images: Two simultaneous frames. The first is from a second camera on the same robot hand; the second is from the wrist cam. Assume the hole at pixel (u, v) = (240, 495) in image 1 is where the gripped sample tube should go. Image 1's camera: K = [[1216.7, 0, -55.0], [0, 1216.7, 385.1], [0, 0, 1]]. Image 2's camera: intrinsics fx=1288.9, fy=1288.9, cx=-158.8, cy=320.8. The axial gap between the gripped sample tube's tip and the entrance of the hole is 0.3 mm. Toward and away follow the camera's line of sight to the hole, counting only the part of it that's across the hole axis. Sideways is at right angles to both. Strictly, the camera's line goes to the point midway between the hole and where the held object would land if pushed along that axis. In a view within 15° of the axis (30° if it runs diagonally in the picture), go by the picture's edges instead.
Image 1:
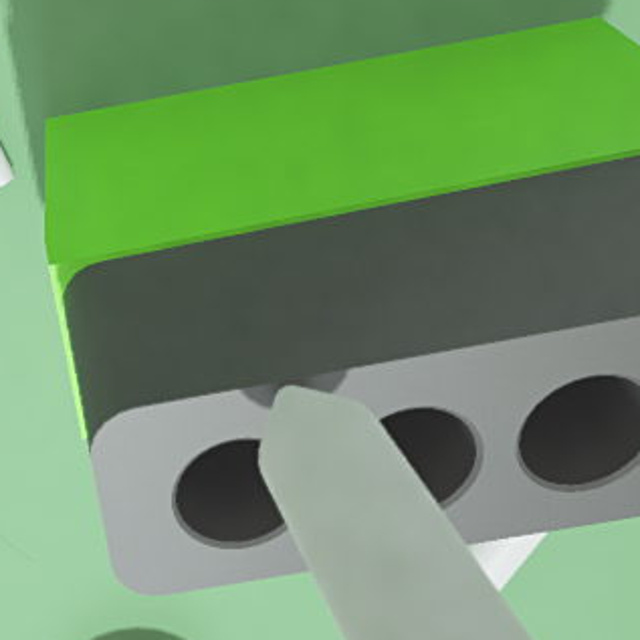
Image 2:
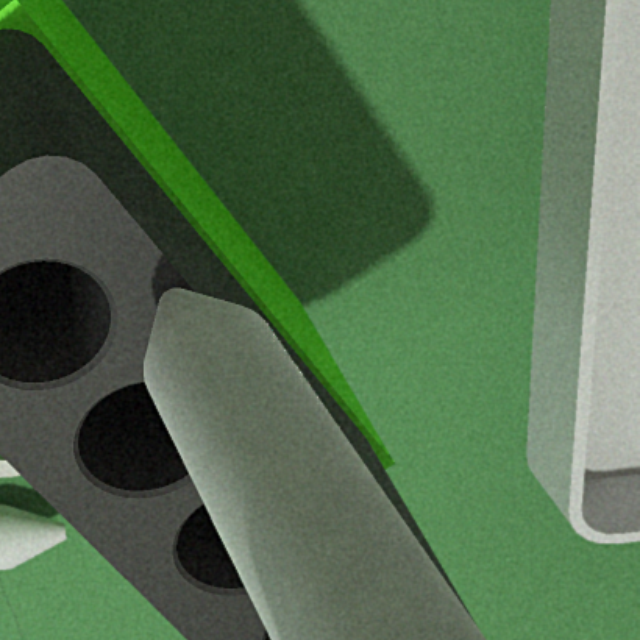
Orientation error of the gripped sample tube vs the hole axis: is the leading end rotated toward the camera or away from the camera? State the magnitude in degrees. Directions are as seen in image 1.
Away, 3°
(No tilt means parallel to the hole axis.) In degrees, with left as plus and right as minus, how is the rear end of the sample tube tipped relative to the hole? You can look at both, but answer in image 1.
-3°
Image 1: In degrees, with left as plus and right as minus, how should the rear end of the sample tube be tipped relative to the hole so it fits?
+3°
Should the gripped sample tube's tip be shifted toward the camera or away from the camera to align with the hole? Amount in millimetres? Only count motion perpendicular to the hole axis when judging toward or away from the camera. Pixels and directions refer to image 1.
Away, 12 mm
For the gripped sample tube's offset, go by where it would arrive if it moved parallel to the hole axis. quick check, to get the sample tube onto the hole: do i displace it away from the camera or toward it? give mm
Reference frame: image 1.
away from the camera, 12 mm
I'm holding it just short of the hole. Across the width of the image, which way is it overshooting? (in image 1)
To the right.
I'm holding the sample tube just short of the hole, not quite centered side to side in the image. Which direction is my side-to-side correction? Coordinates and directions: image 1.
Leftward.
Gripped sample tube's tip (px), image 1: (289, 398)
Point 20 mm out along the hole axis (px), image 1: (274, 591)
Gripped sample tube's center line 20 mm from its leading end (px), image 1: (338, 479)
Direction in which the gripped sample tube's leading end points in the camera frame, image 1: [-0.03, -0.46, 0.89]
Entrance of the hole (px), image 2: (40, 326)
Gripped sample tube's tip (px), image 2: (174, 301)
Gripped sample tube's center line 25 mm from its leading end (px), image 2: (244, 420)
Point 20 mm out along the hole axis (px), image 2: (64, 421)
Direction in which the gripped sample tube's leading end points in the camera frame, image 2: [-0.07, -0.51, 0.86]
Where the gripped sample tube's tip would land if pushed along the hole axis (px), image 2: (173, 300)
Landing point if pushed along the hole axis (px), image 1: (289, 397)
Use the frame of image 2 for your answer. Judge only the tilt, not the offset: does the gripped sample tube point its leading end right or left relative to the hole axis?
Left
